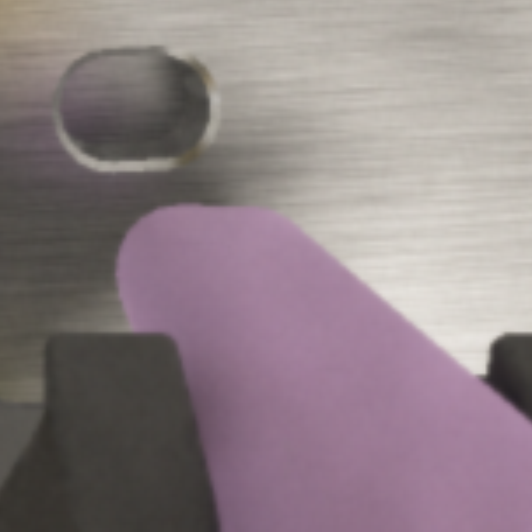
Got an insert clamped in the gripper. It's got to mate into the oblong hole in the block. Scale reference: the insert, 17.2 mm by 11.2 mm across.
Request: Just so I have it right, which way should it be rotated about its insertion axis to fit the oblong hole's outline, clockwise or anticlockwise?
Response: Anticlockwise
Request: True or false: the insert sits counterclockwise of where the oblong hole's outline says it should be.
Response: False.
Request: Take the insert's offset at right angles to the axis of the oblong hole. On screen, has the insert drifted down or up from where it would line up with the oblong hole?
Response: Down
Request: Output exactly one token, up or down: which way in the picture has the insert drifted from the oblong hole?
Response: down
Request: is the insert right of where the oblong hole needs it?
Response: yes
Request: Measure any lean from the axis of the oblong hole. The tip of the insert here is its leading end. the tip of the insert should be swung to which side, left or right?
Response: left
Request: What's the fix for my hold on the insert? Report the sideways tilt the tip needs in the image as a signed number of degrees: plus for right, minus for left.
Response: -2°
